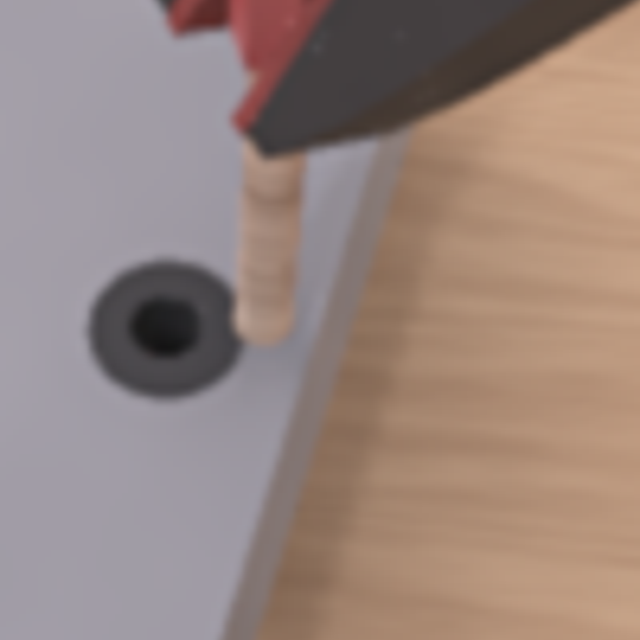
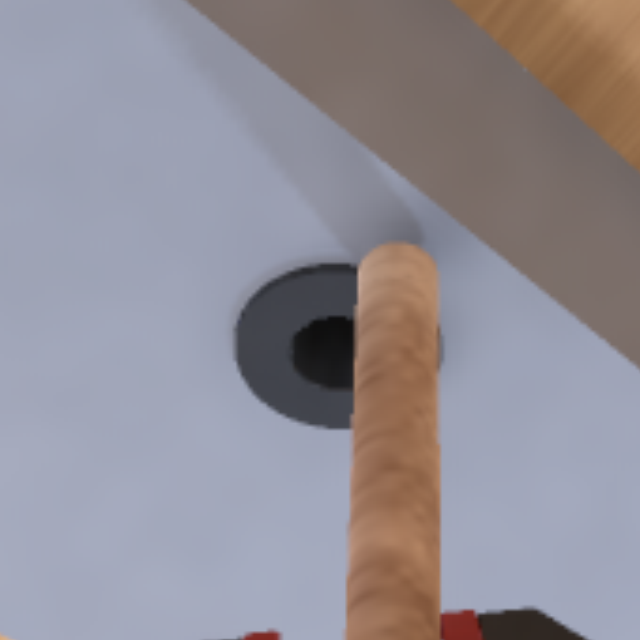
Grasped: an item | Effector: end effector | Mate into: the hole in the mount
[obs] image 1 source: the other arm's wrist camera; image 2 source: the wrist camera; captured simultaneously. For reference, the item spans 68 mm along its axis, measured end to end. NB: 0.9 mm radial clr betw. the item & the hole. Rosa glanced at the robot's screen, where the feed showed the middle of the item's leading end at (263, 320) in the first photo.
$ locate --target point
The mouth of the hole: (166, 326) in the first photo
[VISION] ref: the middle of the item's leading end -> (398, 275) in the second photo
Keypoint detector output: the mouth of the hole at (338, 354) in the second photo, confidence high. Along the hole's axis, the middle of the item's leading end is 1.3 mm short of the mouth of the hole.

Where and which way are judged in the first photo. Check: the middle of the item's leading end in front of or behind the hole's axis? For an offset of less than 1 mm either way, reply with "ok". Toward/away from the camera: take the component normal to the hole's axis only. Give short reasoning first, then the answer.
The first photo: leading end at (263, 320), hole at (166, 326)
The second photo: leading end at (398, 275), hole at (338, 354)
Let g be the gap along the axis, d the offset away from the first photo's camera, and s the offset to the right in the first photo
s ≈ 11.0 mm
In the first photo it looks 0.1 mm out along the axis: 0.52 g + 0.85 d - 0.03 s = 0.1
In the second photo it looks -6.5 mm out along the axis: 0.68 g - 0.29 d - 0.68 s = -6.5
Solving: g = 1.3 mm, d = -0.3 mm
Final answer: ok

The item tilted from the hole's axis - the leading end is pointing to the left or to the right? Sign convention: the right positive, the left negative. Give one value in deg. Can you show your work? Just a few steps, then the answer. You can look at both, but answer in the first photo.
Leading end at (263, 320)
50 mm back along its center line: (282, 45)
If it were straight, that would be at (268, 50)
The difference has a component of 14.1 px to the right
At about 10.38 px/mm, that's 14.1 / 10.38 = 1.4 mm
Its back end leans asin(1.4 / 50) = 2° that way, so its leading end points to the left
Final answer: -2
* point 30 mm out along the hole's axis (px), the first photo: (160, 175)
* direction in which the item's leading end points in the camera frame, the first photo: [-0.03, 0.55, 0.83]
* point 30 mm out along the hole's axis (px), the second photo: (326, 627)
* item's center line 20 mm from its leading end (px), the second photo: (395, 449)
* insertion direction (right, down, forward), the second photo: [0.00, -0.83, 0.56]
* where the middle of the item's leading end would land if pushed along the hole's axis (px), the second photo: (398, 265)
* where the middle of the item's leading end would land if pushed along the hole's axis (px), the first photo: (263, 326)

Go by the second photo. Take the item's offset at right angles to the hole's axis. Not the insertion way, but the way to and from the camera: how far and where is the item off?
9.9 mm too close to the camera

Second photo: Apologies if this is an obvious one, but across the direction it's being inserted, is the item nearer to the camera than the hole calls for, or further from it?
nearer

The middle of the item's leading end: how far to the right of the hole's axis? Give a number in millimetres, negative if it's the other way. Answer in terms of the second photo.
4.8
